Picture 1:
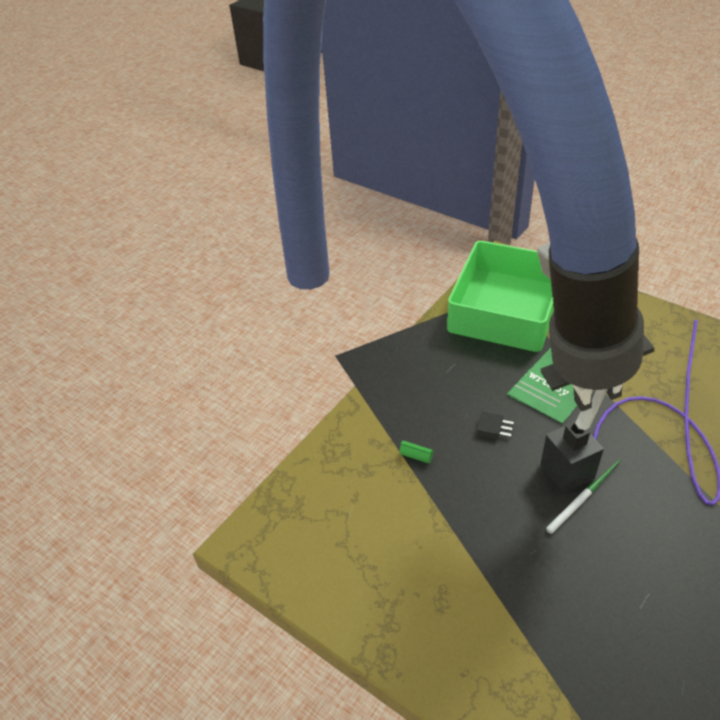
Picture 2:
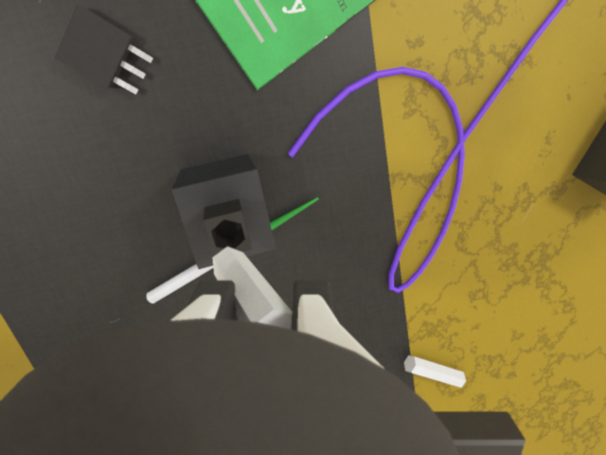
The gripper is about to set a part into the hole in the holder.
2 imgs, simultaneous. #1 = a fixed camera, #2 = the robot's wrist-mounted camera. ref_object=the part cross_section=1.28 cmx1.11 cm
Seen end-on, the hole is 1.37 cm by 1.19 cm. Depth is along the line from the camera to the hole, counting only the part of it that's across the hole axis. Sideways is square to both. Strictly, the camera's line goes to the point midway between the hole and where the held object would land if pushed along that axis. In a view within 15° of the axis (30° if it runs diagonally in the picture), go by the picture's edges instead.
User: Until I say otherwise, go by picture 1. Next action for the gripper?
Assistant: Swing the part's rear end 8.0 deg left and 8.6 deg toward the camera, pivoting on its tip. Roll it 10.9 deg counterclockwise, as seen from its rear end. Shift the part 3.0 mm left and 5.4 mm away from the camera. Then guide it straight in.
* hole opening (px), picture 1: x=577, y=428
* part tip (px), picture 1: x=582, y=425
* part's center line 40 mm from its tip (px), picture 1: x=597, y=392
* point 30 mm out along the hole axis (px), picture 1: x=583, y=407
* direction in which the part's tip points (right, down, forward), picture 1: [-0.13, 0.76, 0.64]
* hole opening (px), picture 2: x=228, y=235
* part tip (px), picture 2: x=228, y=263
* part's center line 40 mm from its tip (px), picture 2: x=263, y=314
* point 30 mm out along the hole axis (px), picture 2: x=231, y=267
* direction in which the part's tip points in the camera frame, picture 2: [-0.41, -0.27, 0.87]
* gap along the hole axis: 12.7 mm
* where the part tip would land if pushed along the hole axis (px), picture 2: x=227, y=249
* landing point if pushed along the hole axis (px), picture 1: x=580, y=434
